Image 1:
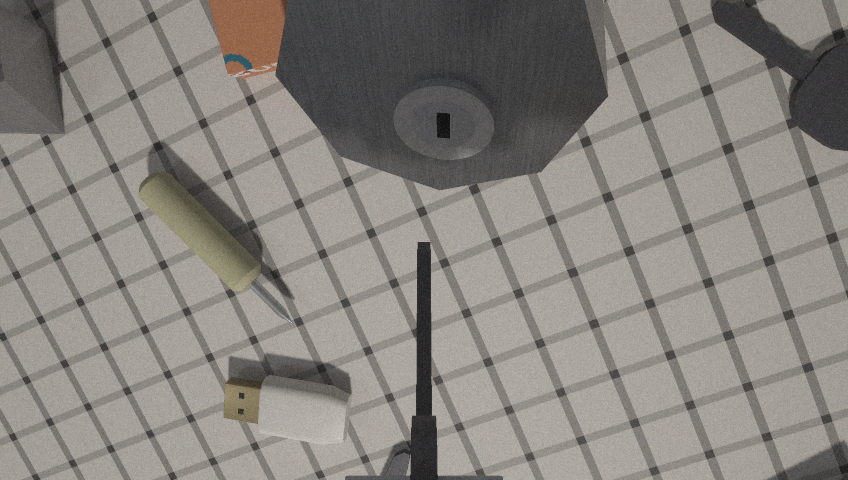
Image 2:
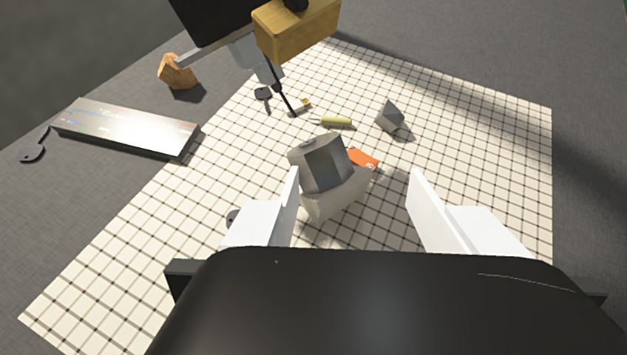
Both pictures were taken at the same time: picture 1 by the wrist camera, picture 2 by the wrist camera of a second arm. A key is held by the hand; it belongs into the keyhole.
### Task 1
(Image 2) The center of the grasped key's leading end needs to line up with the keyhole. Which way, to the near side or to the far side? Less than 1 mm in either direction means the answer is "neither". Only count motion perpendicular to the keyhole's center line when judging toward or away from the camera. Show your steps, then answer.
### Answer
Image 2: tip at (295, 117), keyhole at (306, 142)
Image 1: tip at (424, 245), keyhole at (443, 125)
Let g be the gap along the axis, d the offset away from image 2's camera, and s the offset to the right in image 2
s ≈ -0.3 mm
In image 2 it looks 26.7 mm out along the axis: 0.98 g + 0.19 d = 26.7
In image 1 it looks 19.8 mm out along the axis: 0.71 g + 0.68 d - 0.18 s = 19.8
Solving: g = 27.1 mm, d = 0.7 mm
Final answer: neither
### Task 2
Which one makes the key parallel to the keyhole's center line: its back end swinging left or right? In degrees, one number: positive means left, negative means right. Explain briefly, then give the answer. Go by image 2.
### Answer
Tip at (295, 117)
30 mm back along its center line: (279, 90)
If it were straight, that would be at (283, 88)
The difference has a component of 4.6 px left
At about 1.04 px/mm, that's 4.6 / 1.04 = 4.4 mm
Its back end leans asin(4.4 / 30) = 8° that way, so its tip points right
Final answer: -8
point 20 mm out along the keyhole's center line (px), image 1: (429, 208)
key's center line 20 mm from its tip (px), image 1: (424, 361)
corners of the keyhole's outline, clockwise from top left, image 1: (436, 112), (449, 113), (450, 138), (437, 137)
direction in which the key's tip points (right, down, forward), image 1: [0.00, -0.86, 0.50]
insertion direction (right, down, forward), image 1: [0.14, -0.83, 0.54]
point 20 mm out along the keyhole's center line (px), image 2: (299, 124)
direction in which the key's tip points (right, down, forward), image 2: [0.52, 0.80, 0.31]
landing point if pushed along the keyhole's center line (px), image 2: (306, 142)
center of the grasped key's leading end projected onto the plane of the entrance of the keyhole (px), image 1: (443, 128)
